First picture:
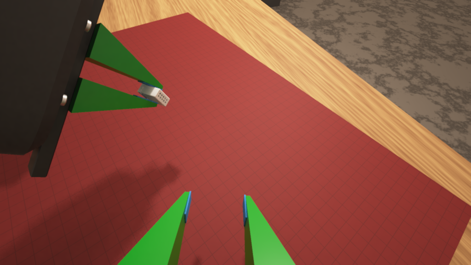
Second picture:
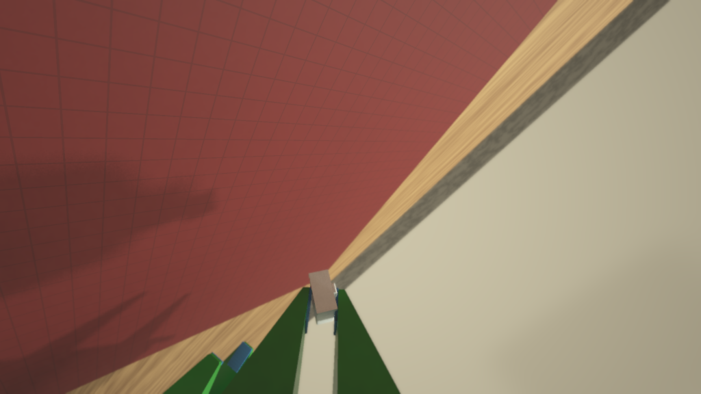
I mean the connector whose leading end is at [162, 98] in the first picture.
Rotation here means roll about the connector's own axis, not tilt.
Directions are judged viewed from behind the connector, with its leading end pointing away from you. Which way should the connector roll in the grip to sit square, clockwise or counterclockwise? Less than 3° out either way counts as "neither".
clockwise
